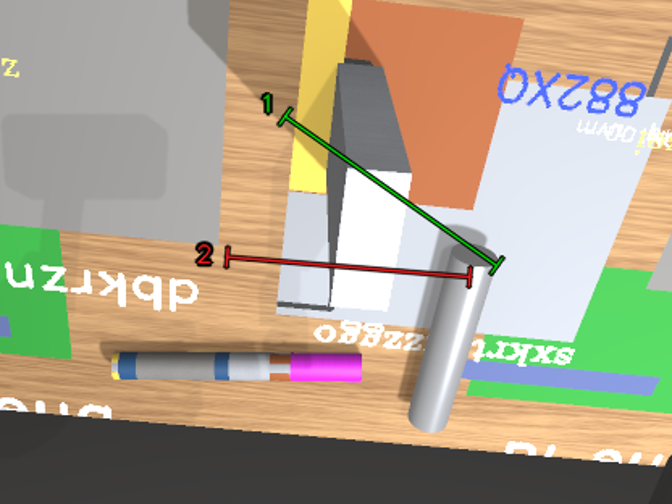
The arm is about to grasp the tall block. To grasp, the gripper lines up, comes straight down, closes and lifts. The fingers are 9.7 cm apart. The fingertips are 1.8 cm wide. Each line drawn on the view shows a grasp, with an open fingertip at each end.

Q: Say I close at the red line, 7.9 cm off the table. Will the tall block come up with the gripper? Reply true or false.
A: true
